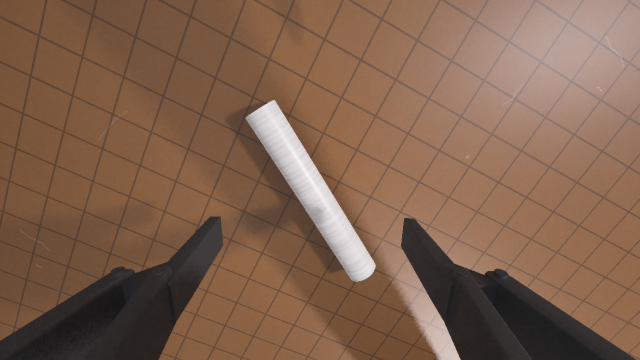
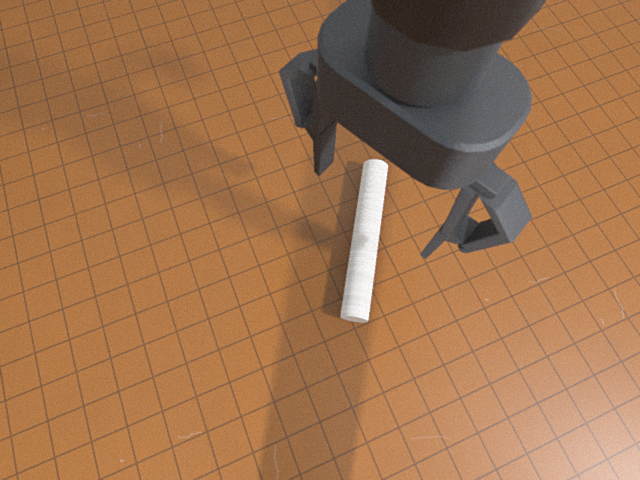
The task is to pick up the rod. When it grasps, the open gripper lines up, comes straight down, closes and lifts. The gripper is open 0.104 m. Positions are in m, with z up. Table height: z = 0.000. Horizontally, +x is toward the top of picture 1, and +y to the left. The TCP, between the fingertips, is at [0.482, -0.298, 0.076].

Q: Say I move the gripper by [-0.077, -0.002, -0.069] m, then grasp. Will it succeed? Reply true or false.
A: false
